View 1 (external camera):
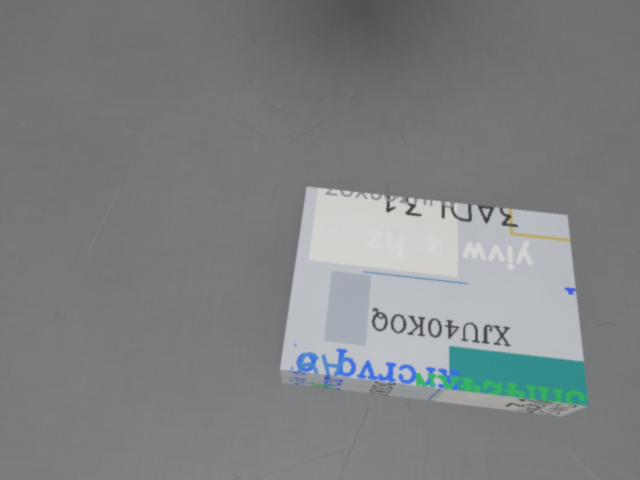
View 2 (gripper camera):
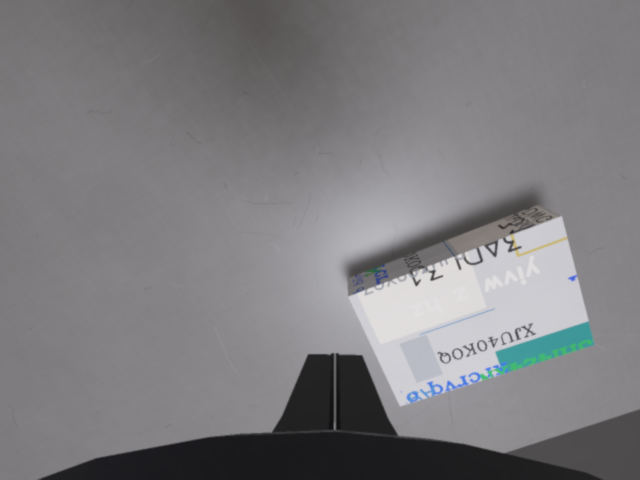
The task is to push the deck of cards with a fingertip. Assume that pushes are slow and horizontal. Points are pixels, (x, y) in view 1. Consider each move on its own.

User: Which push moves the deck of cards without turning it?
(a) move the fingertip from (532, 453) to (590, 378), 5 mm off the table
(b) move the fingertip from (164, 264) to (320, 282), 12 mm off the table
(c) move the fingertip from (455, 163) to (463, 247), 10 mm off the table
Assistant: (b)

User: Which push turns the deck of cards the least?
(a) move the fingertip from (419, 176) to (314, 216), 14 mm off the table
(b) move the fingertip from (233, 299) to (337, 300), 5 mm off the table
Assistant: (b)

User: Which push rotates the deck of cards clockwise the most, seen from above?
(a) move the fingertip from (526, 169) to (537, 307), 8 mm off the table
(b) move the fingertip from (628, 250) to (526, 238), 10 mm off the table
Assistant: (a)

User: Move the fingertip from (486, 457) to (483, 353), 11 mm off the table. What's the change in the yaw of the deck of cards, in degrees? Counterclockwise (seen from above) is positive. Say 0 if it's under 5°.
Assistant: 12
